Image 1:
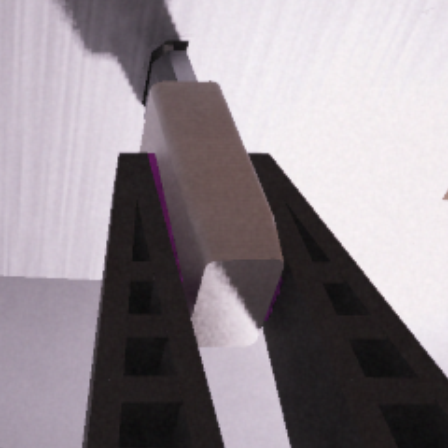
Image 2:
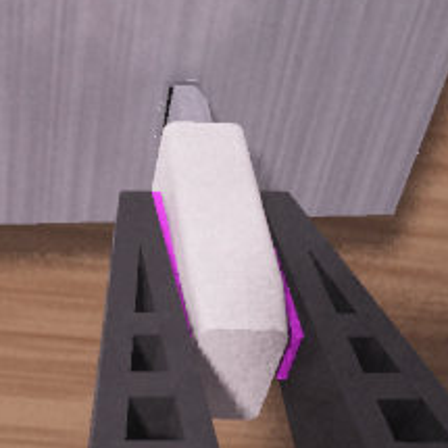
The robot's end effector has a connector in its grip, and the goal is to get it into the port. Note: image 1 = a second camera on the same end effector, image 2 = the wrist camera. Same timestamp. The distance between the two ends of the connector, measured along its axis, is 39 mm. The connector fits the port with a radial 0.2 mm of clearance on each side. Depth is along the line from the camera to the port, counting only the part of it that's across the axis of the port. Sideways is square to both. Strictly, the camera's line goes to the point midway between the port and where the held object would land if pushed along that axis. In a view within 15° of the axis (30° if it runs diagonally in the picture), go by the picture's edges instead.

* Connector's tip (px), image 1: (162, 89)
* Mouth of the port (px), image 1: (163, 78)
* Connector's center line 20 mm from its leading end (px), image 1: (193, 184)
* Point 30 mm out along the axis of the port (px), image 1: (188, 243)
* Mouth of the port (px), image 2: (180, 131)
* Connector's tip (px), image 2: (183, 127)
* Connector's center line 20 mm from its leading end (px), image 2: (204, 238)
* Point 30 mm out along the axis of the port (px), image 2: (240, 293)
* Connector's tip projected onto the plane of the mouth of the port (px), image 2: (181, 123)
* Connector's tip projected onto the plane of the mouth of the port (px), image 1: (162, 85)
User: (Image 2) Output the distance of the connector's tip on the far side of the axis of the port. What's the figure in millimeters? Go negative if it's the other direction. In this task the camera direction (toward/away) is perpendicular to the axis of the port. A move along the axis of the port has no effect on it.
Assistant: -1.2
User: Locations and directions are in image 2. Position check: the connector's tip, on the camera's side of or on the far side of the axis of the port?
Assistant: Camera's side
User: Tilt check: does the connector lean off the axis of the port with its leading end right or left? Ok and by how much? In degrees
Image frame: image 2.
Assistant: 6° right
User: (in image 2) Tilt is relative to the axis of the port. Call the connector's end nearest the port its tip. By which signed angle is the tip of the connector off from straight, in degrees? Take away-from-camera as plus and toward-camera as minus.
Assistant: -2°
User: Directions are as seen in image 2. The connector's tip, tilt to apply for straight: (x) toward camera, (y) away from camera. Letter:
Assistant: y
